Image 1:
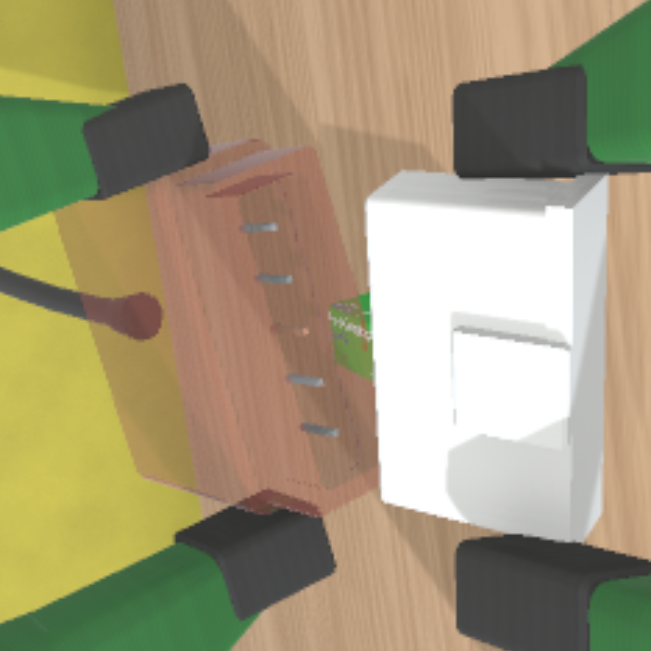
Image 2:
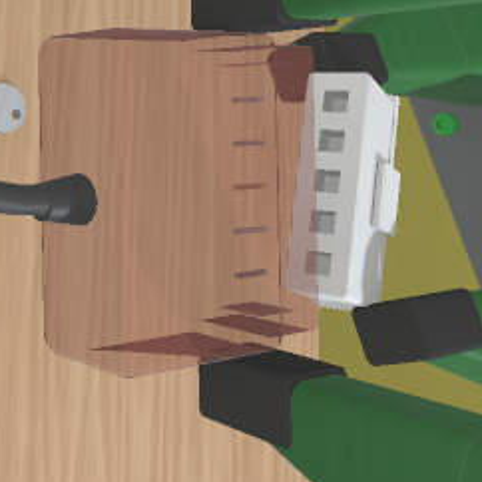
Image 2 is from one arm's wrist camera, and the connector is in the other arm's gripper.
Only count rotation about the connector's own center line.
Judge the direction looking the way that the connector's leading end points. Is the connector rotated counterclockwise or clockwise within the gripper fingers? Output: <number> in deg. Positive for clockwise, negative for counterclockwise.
-21
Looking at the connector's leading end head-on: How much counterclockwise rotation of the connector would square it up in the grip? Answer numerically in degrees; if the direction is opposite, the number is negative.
21
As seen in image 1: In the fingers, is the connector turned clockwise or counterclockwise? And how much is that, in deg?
counterclockwise, 21 degrees
